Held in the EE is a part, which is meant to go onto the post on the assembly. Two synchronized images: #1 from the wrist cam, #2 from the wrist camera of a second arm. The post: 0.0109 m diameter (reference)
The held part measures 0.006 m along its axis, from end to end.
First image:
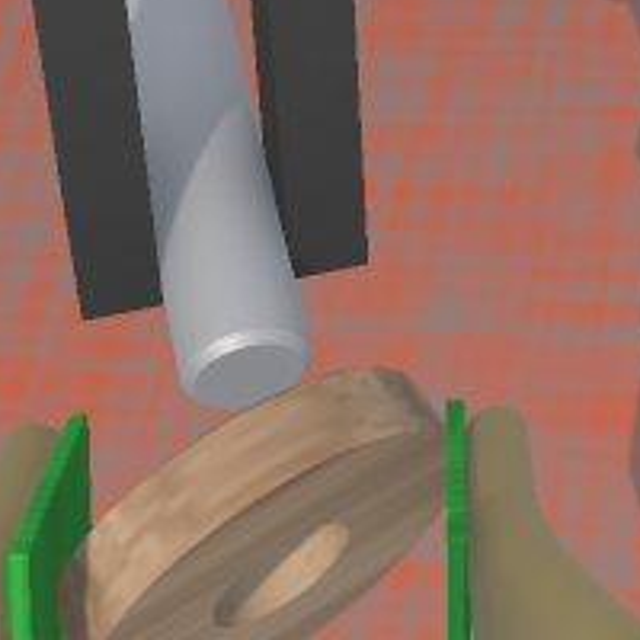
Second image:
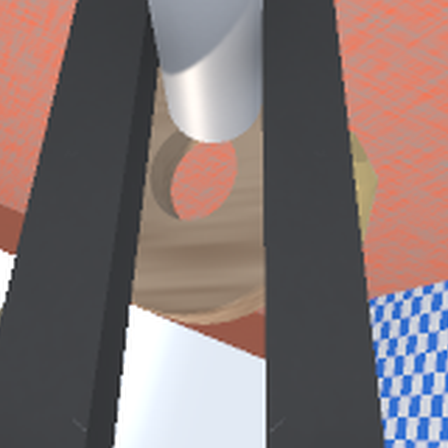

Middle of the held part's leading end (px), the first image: x=238, y=508
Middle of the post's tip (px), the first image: x=249, y=377
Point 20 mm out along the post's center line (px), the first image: x=298, y=595
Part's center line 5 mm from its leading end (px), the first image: x=271, y=560
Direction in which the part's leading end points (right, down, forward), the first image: [-0.59, -0.67, 0.44]
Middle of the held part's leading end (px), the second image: x=192, y=170
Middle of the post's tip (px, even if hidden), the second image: x=215, y=100
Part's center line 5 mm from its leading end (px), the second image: x=208, y=181
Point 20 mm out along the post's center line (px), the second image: x=221, y=168
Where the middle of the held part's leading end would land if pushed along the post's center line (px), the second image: x=185, y=125
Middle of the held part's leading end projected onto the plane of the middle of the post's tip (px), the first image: x=208, y=365
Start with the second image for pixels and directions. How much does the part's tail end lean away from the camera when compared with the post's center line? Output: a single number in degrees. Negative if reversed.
2.5
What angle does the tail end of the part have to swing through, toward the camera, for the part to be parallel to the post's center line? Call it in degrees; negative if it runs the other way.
2.5
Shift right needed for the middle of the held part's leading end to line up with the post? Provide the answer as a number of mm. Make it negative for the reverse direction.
3.7
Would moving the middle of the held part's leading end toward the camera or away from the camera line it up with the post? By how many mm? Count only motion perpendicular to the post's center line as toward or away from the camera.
2.4 mm away
